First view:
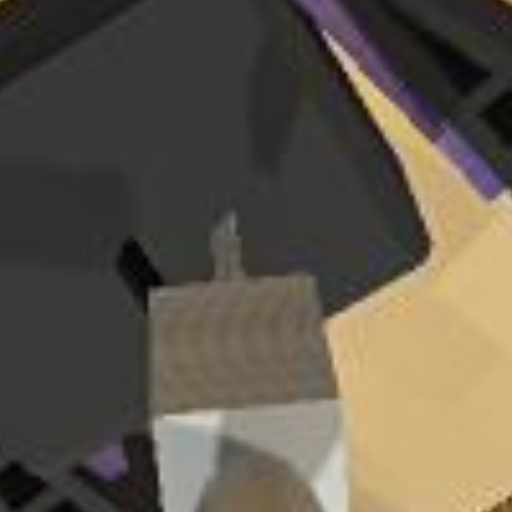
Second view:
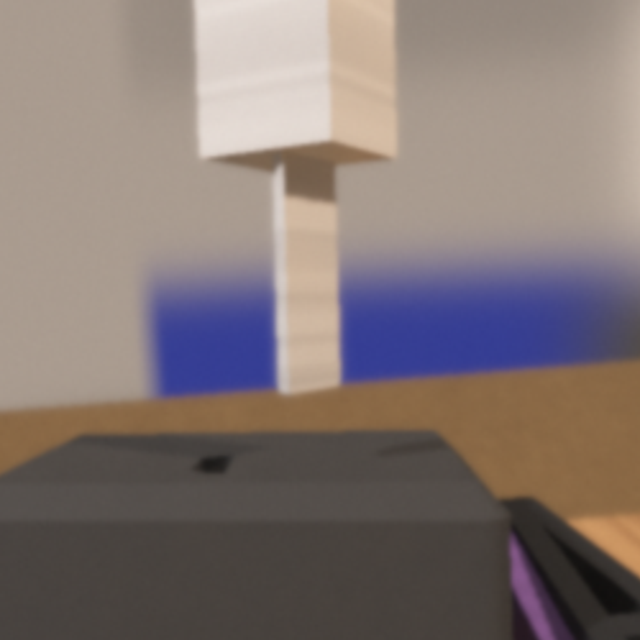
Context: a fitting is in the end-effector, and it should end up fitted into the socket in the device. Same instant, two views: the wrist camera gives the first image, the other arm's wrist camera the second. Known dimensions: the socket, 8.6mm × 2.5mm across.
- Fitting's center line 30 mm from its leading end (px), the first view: [250, 461]
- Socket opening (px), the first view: [150, 291]
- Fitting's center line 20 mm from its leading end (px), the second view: [299, 101]
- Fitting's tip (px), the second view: [306, 389]
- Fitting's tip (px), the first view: [226, 261]
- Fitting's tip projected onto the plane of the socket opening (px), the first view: [223, 235]
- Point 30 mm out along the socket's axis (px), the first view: [155, 487]
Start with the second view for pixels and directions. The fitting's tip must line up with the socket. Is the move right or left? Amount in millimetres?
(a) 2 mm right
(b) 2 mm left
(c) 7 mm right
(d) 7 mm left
d
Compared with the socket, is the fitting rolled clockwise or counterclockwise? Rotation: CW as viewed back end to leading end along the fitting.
Clockwise
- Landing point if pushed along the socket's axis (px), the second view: [308, 461]
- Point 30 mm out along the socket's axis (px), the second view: [200, 32]
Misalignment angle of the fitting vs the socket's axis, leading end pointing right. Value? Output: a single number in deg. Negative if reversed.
0
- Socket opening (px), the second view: [213, 464]
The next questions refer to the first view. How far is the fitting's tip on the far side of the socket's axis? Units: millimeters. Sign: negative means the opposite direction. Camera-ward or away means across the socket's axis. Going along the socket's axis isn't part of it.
-4
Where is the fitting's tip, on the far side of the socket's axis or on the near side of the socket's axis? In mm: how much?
Near side, 4 mm
